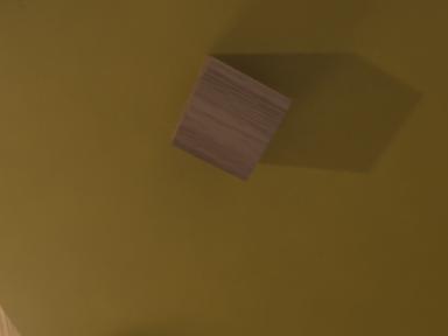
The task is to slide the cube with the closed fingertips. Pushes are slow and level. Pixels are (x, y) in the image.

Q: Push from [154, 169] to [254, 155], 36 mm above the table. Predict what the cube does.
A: It slides, and turns counterclockwise by about 30° (seen from above).

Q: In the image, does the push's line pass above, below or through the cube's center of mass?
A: Below it

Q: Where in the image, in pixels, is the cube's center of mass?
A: [225, 116]

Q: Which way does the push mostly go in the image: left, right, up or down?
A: right
